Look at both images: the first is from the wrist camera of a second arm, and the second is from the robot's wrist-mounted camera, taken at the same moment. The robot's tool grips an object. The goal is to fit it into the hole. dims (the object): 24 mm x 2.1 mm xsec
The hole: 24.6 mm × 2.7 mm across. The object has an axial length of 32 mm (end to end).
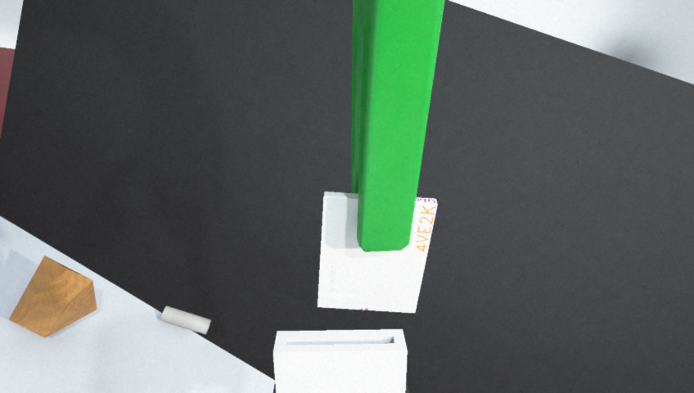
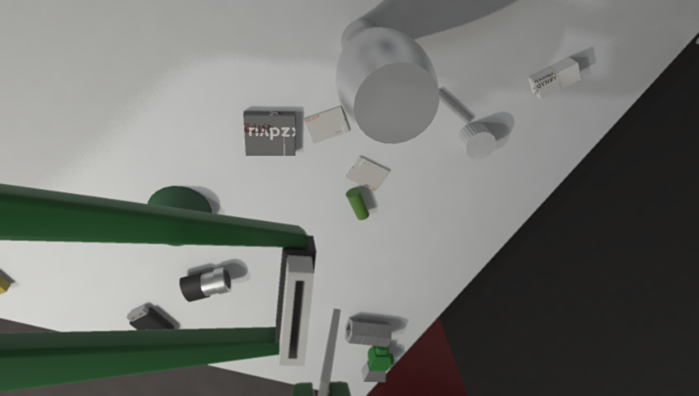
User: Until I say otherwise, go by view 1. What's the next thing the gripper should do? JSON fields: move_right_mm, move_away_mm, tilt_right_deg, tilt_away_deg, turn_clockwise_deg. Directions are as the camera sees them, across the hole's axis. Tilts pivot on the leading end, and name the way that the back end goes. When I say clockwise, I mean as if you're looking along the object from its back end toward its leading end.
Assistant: {"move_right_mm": -6.2, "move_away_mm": -11.2, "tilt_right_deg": -5, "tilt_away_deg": 11, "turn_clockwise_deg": -1}
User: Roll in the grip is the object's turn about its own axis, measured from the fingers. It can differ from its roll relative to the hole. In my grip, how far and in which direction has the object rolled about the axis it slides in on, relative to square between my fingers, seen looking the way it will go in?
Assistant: 7° clockwise
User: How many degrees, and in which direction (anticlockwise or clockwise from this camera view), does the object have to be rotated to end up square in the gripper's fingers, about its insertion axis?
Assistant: 7°, anticlockwise
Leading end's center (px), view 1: (366, 307)
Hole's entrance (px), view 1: (340, 340)
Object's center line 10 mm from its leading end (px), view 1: (370, 276)
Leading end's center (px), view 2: (332, 344)
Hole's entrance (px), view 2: (296, 320)
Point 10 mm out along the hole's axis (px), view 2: (297, 338)
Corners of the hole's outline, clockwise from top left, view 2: (295, 280), (305, 280), (297, 358), (288, 358)
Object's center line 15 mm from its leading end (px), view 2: (326, 378)
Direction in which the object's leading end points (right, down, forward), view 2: [0.08, -0.27, 0.96]
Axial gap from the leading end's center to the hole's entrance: 0.001 m
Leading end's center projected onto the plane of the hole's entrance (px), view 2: (331, 342)
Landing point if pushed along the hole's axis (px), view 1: (366, 311)
